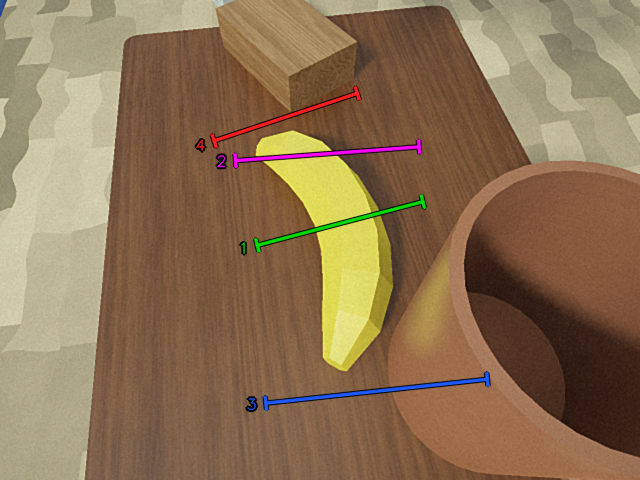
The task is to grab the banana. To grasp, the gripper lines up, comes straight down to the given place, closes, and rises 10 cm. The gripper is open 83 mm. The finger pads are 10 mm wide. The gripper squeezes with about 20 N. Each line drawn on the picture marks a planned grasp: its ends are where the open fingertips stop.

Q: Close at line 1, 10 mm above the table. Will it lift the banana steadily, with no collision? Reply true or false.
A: true
